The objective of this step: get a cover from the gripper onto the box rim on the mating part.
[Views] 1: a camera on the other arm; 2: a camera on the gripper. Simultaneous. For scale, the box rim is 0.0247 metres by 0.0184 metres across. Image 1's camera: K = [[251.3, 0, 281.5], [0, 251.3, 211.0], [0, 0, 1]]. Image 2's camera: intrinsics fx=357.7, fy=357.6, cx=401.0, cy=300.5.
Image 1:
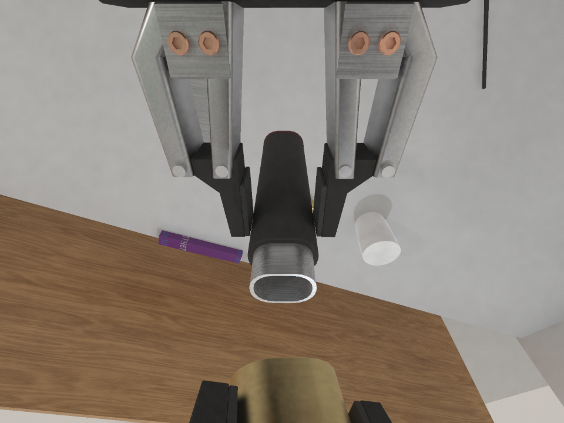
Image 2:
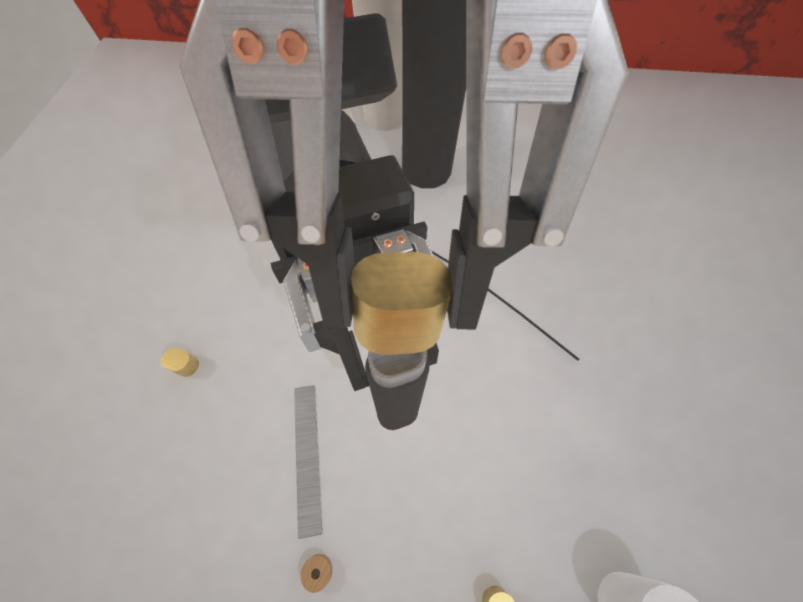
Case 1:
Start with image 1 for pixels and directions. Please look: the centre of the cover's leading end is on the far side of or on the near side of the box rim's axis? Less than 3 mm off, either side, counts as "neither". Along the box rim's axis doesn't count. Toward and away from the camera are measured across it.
neither
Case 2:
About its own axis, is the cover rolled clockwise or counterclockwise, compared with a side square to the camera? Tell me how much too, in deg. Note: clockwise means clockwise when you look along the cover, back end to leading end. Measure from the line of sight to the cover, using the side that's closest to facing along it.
Clockwise, 15 deg
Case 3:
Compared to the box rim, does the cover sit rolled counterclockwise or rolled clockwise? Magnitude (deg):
Clockwise, 12 deg
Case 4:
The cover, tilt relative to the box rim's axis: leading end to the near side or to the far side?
Far side
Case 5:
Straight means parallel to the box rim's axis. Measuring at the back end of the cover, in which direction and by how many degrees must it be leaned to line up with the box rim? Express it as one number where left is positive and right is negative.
+8°
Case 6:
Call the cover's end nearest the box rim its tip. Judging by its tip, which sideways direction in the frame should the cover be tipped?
Right
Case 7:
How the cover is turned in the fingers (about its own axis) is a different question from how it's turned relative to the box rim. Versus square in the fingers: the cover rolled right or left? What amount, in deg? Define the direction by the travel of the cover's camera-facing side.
Left, 8 deg
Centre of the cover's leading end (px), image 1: (282, 383)
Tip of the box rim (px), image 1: (282, 289)
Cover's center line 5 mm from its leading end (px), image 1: (285, 403)
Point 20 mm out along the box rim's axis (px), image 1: (282, 345)
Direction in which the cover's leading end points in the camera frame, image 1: [-0.13, -0.47, 0.87]
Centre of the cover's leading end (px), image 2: (397, 325)
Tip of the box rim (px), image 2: (397, 354)
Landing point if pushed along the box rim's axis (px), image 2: (397, 354)
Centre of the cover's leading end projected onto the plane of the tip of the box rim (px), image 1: (282, 289)
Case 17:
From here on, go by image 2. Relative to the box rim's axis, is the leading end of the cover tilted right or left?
Left
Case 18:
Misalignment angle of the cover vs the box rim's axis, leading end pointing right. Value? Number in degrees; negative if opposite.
-4
